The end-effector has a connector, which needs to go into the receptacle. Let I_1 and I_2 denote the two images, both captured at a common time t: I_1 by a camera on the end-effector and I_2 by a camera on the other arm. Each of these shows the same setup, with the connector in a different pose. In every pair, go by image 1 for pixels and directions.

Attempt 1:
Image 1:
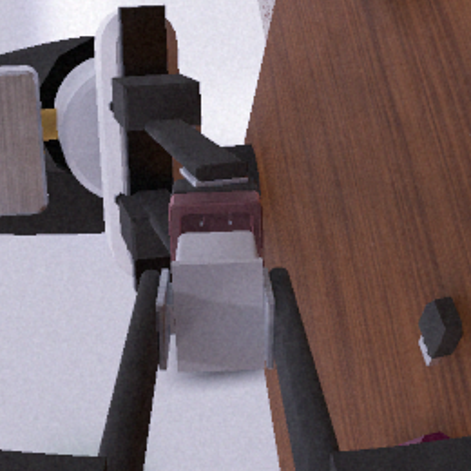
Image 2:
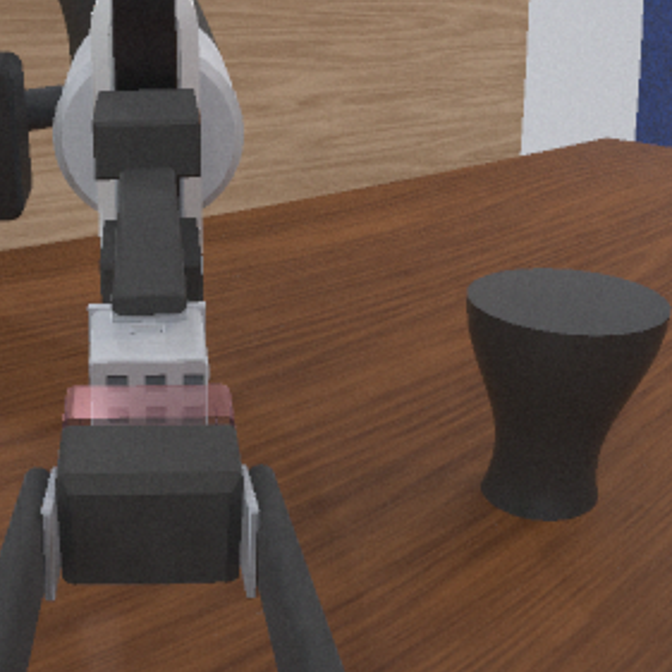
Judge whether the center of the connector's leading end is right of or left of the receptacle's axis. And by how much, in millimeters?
0.0 mm
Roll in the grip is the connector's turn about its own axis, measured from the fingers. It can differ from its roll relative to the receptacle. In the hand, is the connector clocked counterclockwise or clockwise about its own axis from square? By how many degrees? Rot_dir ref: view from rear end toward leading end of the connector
1 degree counterclockwise
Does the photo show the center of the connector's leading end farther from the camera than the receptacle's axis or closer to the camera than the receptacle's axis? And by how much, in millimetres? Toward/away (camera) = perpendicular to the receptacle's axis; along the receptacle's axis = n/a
0.1 mm farther
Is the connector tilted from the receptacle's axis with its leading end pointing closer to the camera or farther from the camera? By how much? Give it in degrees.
0 degrees
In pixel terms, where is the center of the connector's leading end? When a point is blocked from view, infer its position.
[218, 277]
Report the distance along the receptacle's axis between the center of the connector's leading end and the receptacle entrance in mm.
11.1 mm

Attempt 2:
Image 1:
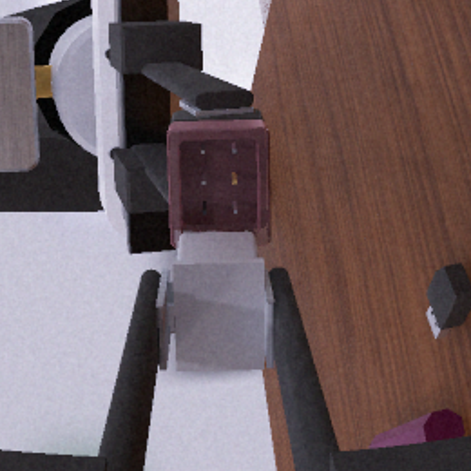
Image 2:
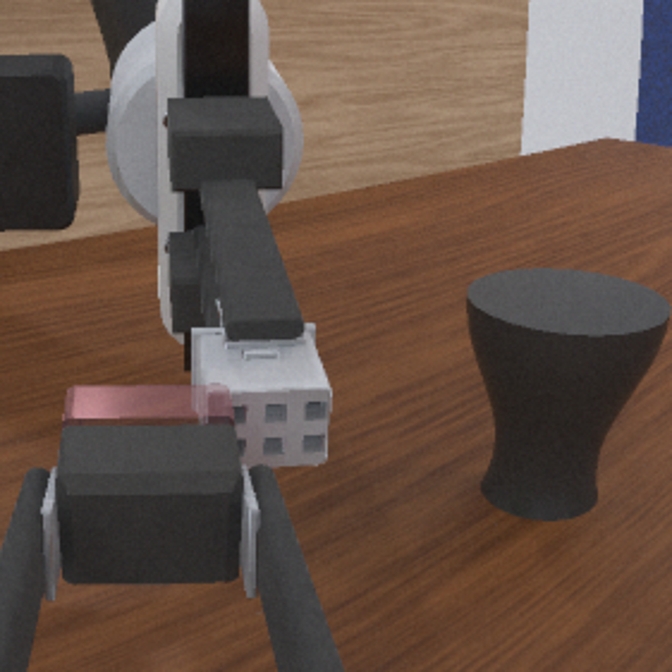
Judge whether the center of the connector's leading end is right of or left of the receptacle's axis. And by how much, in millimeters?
1.0 mm left
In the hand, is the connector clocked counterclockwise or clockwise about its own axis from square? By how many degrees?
0 degrees
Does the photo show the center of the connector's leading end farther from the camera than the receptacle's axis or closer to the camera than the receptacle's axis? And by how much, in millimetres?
17.7 mm farther
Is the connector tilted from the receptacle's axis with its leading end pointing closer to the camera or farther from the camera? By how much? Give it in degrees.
1 degree farther
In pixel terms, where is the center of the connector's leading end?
[217, 277]
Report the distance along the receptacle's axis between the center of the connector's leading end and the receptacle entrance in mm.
0.3 mm

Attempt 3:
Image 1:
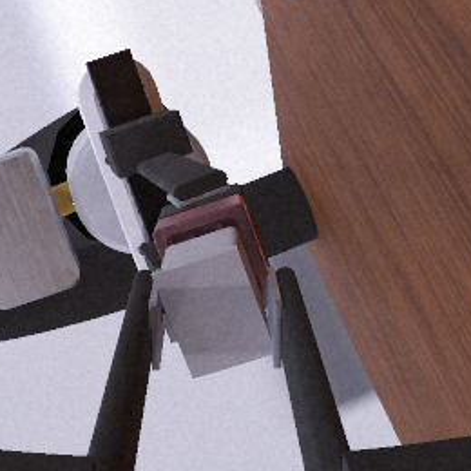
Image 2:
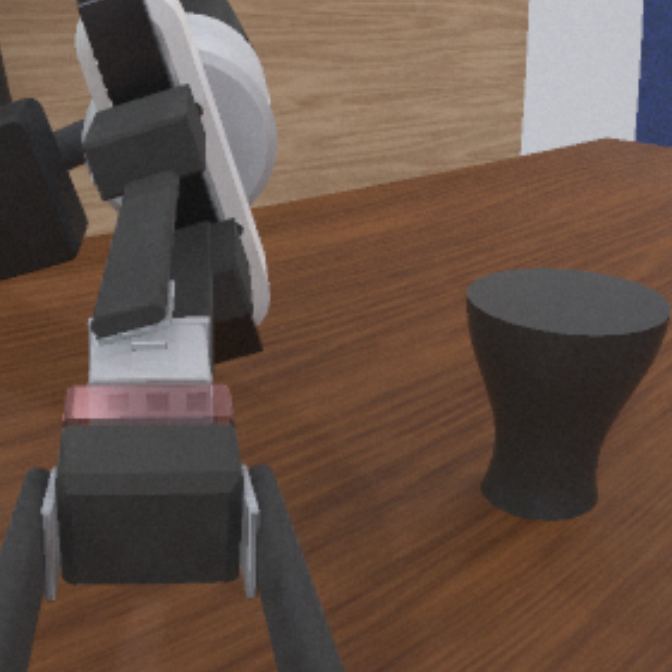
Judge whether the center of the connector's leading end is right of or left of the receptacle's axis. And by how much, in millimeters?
0.1 mm right
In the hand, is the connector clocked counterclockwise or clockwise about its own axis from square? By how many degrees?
18 degrees counterclockwise
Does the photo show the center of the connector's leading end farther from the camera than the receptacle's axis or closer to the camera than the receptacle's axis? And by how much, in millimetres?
0.3 mm farther
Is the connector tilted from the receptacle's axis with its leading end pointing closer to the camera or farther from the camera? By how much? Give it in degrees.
0 degrees
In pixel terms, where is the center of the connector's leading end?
[215, 279]
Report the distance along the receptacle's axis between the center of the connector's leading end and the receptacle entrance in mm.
5.4 mm
